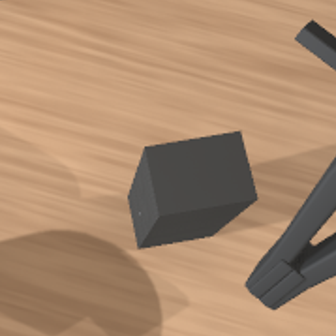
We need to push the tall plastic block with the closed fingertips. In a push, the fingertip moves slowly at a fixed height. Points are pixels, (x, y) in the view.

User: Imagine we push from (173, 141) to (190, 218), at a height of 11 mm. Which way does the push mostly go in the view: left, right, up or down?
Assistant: down

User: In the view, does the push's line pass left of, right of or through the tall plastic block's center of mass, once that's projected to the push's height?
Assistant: Right of it

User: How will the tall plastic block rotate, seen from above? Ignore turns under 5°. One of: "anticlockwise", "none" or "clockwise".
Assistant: clockwise
